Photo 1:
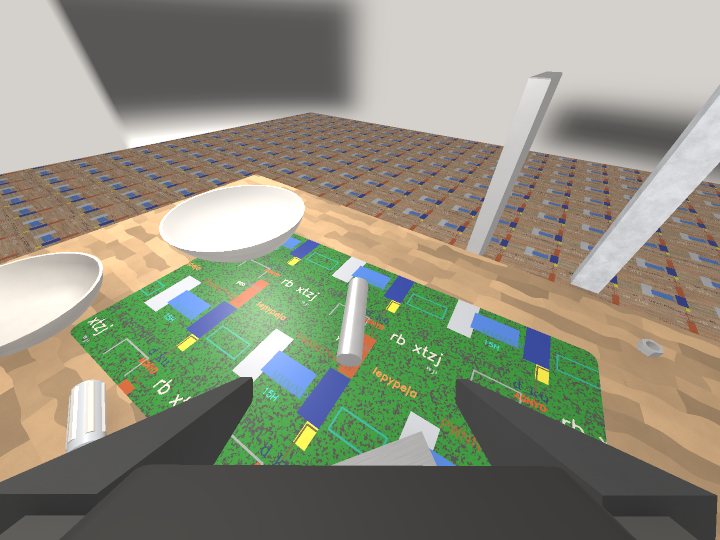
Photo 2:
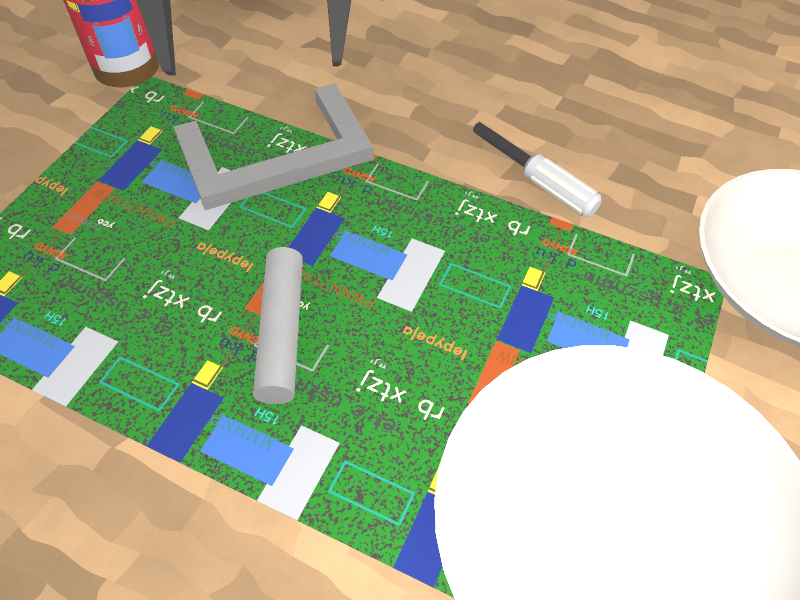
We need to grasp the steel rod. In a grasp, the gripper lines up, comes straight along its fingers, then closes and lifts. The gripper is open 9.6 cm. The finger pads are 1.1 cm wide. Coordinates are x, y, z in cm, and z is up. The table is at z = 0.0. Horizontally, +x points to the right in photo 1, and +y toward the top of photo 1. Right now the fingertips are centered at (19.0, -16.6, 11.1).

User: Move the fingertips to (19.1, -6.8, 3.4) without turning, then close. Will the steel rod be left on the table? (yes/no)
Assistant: yes
